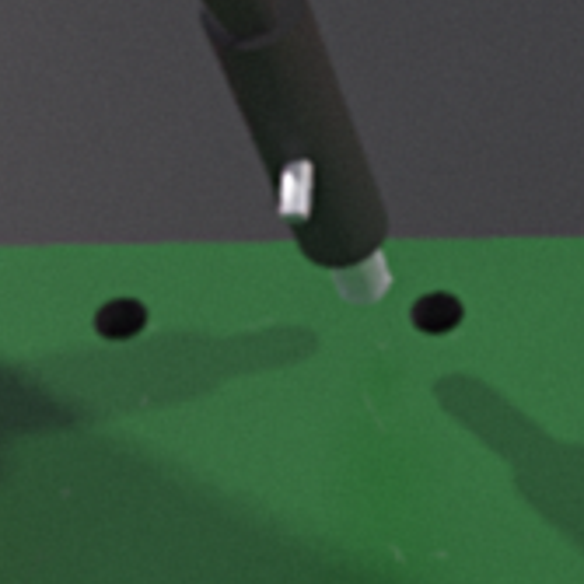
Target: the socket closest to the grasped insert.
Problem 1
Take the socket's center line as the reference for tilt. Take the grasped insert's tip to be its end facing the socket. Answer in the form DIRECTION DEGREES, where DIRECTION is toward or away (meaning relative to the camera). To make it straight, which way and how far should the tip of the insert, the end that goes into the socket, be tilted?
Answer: toward 3
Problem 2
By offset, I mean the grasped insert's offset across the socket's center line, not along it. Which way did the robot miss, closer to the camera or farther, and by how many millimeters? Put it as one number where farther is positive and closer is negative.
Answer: -0.9 mm
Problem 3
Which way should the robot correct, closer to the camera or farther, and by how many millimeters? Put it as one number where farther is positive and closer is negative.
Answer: +0.9 mm
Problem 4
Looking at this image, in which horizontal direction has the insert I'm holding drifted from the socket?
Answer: To the left.
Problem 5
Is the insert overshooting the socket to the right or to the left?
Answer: left
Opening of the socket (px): x=437, y=313
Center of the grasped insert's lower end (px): x=365, y=287
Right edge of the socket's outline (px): x=464, y=308
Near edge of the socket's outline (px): x=441, y=334
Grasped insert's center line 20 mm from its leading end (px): x=316, y=164
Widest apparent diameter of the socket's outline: 56 px
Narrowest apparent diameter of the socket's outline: 44 px
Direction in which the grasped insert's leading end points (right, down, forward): [0.03, 0.56, 0.83]
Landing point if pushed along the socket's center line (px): x=374, y=331
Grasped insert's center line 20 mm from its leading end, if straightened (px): x=339, y=148
